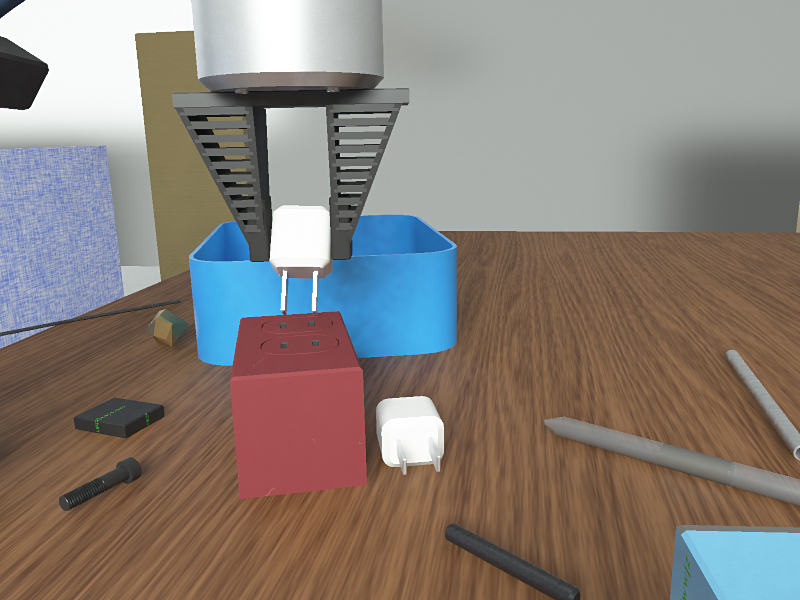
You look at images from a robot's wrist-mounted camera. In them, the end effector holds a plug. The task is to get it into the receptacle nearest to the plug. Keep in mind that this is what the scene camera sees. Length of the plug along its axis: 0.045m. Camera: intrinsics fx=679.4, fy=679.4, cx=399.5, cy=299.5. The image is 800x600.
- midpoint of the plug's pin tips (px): [299, 313]
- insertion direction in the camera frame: [0.02, 0.97, 0.24]
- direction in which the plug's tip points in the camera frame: [-0.01, 0.96, -0.29]
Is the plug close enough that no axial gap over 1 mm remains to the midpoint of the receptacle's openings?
no
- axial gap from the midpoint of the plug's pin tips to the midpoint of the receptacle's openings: 11.6 mm
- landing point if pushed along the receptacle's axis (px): [300, 340]
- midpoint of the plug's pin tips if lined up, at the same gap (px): [298, 316]
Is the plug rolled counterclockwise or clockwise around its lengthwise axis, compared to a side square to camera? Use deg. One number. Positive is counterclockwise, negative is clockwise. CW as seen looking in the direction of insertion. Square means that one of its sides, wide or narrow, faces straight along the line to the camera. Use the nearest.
-7.8
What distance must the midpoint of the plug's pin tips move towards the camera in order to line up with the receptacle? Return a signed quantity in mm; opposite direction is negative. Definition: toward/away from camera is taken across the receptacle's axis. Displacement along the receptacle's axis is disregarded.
5.7
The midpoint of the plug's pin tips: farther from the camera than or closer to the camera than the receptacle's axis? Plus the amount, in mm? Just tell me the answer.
farther, 5.7 mm
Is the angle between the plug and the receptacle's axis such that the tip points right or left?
left
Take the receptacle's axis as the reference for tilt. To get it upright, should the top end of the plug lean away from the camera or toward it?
toward
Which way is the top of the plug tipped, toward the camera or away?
away
